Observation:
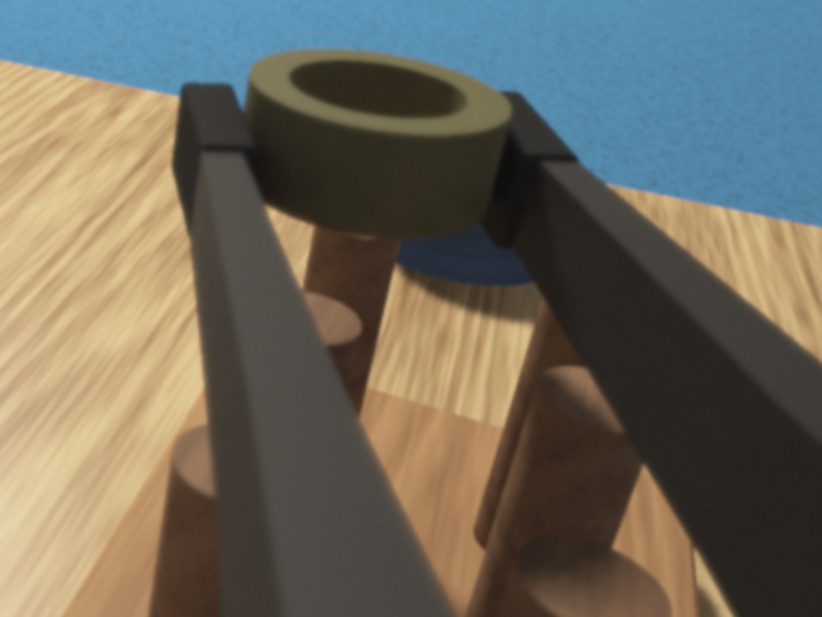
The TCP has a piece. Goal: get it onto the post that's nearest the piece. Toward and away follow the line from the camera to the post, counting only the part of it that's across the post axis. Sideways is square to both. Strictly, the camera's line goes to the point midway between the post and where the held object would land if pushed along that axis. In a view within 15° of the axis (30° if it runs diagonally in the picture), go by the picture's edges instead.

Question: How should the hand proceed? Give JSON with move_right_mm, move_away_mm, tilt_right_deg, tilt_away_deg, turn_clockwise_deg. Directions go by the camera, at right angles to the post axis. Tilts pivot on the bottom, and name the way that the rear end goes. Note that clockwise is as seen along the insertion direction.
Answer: {"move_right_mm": -2.1, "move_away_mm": 1.1, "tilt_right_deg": 0, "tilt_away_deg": 0, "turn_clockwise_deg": 0}
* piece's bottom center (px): (356, 185)
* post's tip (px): (309, 316)
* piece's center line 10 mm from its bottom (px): (374, 96)
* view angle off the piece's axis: 68°
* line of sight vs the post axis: 61°
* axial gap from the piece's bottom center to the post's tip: 17 mm
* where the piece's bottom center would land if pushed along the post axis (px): (327, 325)
